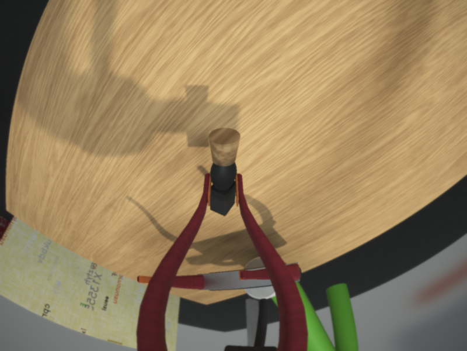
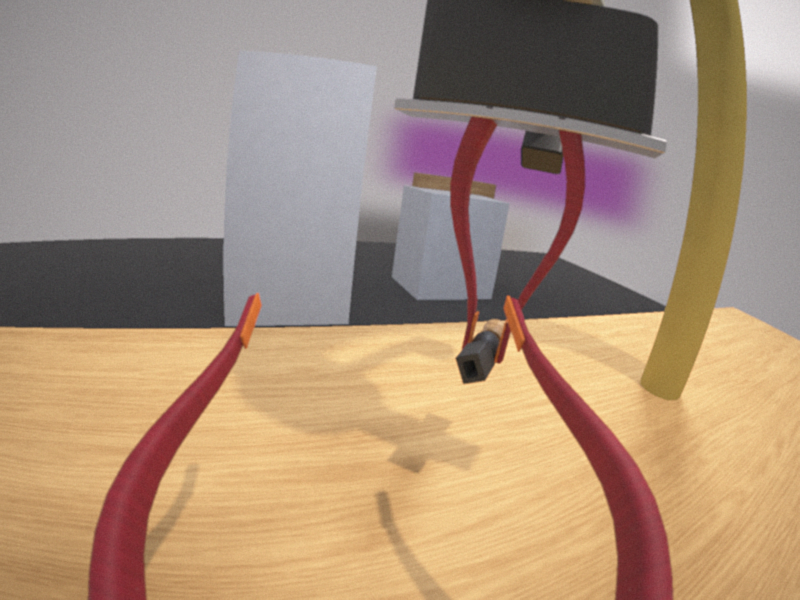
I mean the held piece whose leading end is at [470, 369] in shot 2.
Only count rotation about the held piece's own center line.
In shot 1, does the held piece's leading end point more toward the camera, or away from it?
Away
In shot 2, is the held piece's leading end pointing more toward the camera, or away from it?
Toward
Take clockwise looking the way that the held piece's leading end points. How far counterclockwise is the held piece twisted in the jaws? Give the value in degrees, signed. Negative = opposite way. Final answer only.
-28.9
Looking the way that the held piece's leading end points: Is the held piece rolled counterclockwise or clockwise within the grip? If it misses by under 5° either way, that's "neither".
Clockwise
